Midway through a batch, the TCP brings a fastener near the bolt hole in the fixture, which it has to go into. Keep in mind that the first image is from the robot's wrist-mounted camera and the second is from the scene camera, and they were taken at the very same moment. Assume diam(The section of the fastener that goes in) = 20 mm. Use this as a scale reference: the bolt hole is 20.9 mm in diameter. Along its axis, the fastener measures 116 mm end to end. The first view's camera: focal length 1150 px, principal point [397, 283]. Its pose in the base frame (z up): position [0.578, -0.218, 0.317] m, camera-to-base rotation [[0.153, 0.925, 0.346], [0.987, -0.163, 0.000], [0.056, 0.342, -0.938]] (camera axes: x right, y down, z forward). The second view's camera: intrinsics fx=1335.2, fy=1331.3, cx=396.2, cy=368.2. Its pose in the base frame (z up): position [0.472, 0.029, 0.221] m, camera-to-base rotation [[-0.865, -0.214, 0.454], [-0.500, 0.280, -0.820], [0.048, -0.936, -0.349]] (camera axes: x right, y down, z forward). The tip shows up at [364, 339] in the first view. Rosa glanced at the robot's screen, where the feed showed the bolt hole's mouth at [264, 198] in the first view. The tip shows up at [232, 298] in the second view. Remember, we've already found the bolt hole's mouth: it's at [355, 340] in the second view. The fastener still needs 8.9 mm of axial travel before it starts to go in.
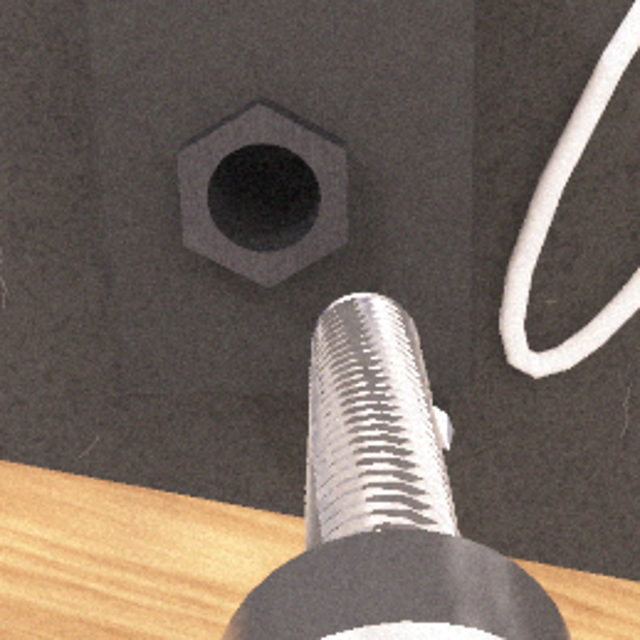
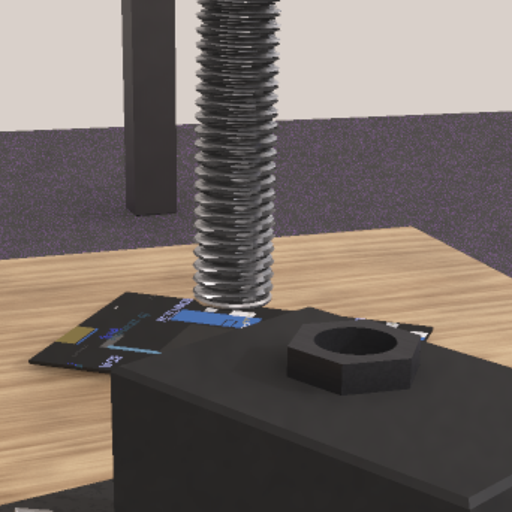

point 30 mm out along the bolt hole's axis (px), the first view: [254, 249]
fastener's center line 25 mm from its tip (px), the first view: [369, 395]
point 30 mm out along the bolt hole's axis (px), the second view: [360, 223]
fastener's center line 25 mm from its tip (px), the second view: [234, 200]
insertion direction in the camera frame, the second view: [-0.05, 0.94, 0.35]
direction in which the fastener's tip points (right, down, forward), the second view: [-0.06, 0.93, 0.36]
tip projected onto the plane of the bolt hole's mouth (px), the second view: [232, 332]
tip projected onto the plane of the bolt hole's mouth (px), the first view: [363, 321]
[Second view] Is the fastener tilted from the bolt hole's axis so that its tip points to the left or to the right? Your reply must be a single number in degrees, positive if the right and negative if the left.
-0.8
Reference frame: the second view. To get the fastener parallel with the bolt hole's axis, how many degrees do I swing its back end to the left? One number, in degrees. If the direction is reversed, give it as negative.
+0.8
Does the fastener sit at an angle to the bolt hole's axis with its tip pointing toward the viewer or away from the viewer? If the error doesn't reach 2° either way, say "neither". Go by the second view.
neither
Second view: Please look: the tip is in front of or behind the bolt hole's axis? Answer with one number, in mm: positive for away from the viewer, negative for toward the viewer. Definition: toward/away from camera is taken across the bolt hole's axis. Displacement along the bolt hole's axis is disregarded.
+3.6
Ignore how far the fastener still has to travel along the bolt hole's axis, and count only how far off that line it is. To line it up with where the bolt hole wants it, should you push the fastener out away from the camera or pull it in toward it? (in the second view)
Pull in
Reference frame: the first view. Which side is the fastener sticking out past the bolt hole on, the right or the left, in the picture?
right
